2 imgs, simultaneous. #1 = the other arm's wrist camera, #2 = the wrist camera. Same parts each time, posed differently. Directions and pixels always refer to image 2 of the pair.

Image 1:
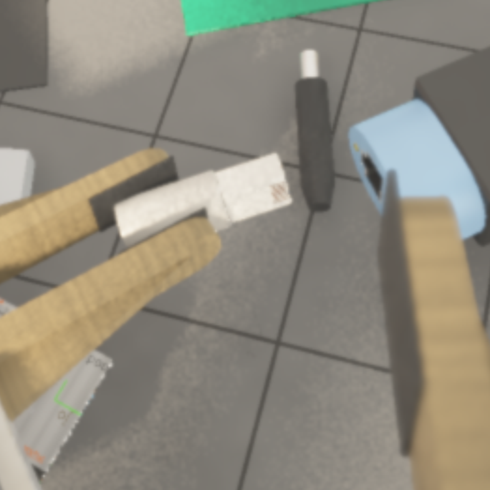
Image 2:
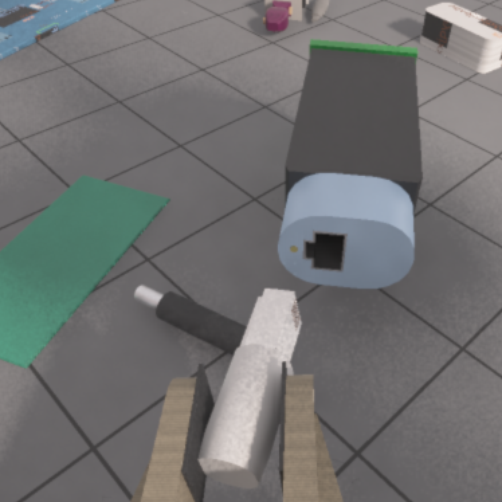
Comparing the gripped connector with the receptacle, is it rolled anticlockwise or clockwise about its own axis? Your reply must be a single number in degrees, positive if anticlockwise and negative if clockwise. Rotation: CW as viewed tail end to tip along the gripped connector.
9
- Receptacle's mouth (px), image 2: x=328, y=251

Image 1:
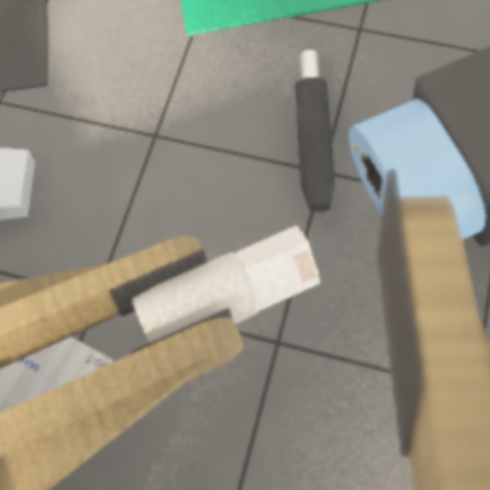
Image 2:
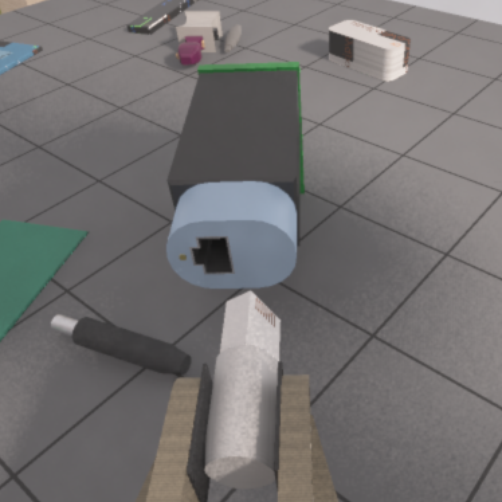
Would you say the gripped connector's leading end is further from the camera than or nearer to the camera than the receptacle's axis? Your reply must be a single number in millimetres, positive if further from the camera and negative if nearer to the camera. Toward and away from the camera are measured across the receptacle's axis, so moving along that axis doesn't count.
-5.4
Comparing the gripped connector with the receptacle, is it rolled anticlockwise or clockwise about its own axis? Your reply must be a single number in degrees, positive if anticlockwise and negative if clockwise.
30
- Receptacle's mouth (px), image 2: x=215, y=255

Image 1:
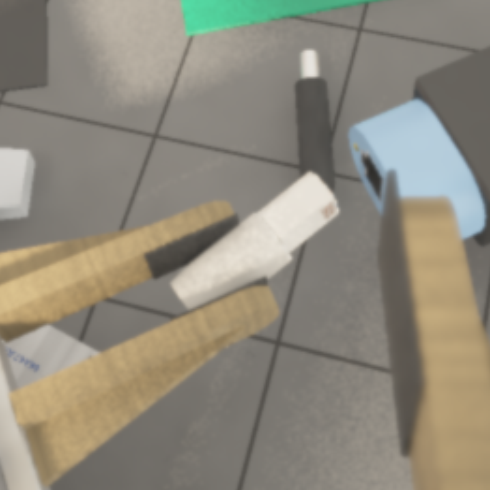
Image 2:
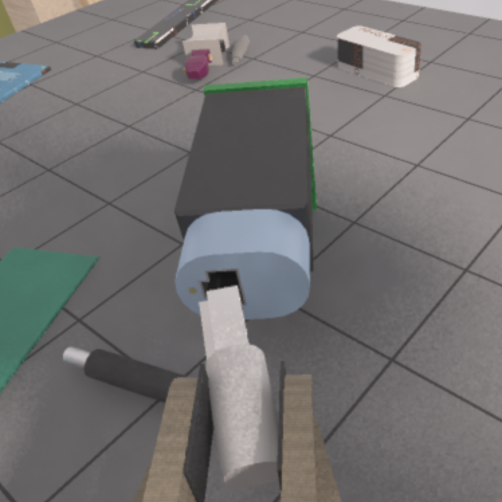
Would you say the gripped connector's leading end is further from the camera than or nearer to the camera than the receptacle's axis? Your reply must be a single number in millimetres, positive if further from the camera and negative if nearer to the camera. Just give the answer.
-9.0
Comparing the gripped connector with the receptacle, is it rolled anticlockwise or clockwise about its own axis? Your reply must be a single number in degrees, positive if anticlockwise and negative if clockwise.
-3
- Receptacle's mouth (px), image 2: x=226, y=288

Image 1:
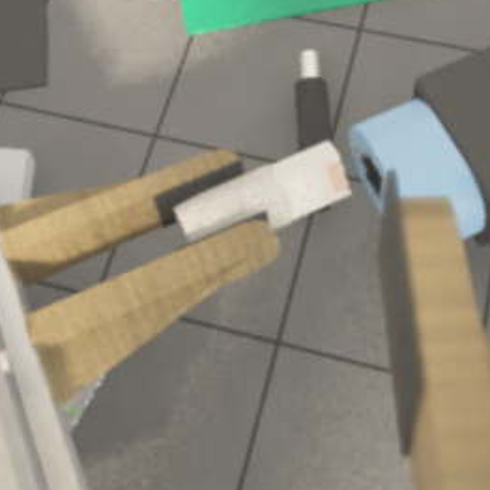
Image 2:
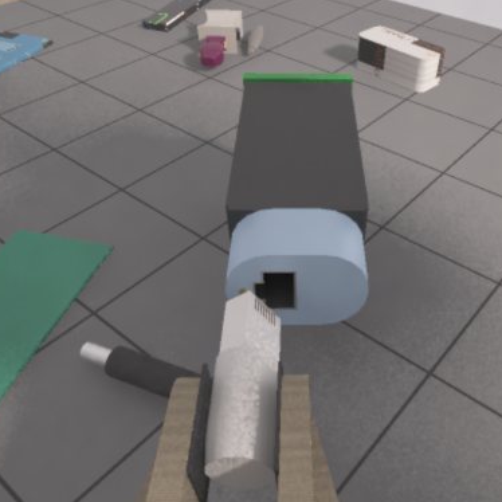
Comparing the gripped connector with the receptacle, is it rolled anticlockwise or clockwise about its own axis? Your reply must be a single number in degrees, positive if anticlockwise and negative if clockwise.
34
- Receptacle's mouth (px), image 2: x=279, y=291

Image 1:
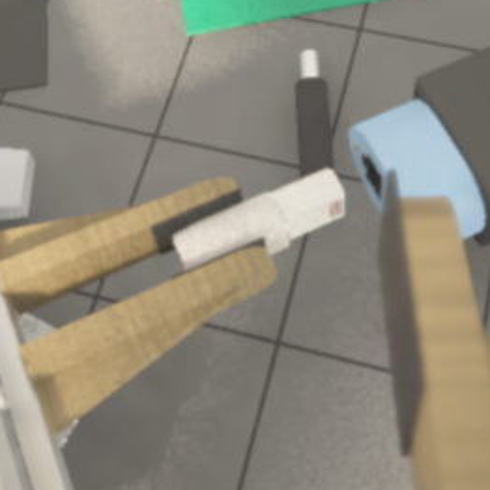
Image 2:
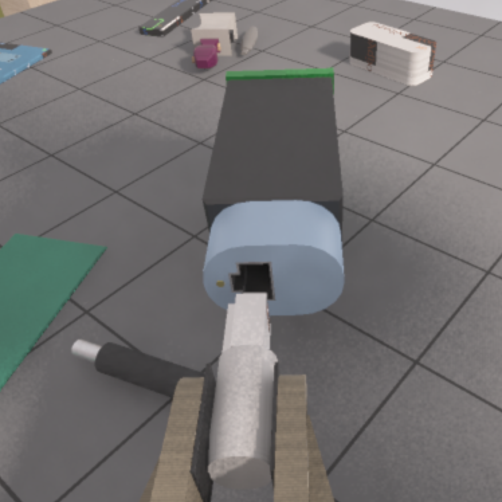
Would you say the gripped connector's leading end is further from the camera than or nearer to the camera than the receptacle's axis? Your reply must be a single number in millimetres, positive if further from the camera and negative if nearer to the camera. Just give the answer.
0.0
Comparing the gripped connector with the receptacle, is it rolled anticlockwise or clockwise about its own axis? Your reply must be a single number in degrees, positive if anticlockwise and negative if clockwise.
0
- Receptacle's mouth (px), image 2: x=256, y=282
